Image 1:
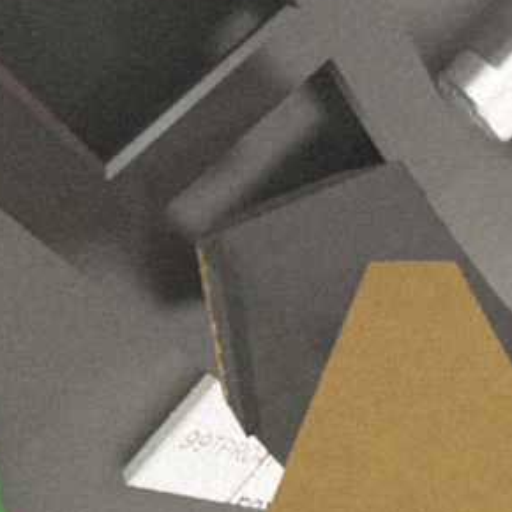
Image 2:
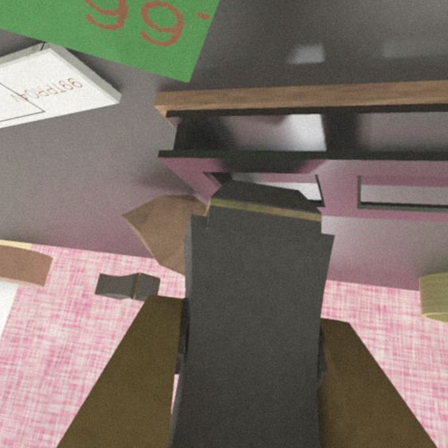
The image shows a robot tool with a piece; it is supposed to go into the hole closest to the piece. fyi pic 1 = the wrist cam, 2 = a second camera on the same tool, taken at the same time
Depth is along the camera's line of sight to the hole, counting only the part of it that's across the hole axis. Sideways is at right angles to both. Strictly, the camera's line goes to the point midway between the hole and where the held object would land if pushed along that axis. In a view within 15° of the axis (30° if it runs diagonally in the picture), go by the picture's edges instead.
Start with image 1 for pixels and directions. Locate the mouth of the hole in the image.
(293, 199)
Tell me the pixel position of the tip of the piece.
(283, 249)
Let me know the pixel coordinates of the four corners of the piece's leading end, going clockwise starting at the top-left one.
(211, 223), (338, 172), (344, 272), (228, 325)
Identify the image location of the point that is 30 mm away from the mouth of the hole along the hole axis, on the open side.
(438, 338)
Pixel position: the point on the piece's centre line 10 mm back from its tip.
(319, 296)
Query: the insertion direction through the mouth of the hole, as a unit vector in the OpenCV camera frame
[-0.60, -0.42, 0.68]
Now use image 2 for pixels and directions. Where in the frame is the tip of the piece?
(256, 196)
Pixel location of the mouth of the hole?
(268, 190)
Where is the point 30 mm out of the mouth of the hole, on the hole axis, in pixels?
(258, 302)
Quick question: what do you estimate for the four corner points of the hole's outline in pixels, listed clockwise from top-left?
(206, 173), (313, 175), (322, 206), (234, 202)
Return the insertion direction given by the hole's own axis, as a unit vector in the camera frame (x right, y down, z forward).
[0.12, -0.93, 0.35]
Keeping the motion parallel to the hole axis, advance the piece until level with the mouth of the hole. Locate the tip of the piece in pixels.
(257, 184)
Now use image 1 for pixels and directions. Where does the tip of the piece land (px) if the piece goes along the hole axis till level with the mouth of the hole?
(269, 235)
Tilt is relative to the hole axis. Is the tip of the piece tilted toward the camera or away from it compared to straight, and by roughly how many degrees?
Away from the camera, 3°
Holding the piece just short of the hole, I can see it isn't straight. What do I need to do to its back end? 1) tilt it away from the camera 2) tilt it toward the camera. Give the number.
1
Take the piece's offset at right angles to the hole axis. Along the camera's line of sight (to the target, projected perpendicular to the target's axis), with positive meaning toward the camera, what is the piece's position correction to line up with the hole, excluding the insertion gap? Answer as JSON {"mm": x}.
{"mm": 2}
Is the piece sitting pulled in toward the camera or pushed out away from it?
Pushed out away from the camera, 2 mm.
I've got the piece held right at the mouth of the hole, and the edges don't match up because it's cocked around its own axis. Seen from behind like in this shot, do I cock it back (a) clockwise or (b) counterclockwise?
b
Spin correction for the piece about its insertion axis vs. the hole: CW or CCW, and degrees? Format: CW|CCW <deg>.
CCW 25
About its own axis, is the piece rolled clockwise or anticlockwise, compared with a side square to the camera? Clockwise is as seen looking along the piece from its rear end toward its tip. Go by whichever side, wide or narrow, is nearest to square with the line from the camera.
clockwise
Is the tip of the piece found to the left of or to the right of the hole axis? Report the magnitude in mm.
6 mm left
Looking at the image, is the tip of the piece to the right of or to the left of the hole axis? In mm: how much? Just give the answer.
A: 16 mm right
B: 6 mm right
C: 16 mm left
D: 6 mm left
D
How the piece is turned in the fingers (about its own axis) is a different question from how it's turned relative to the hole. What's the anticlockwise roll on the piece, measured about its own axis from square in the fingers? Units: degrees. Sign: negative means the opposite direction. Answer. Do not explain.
0
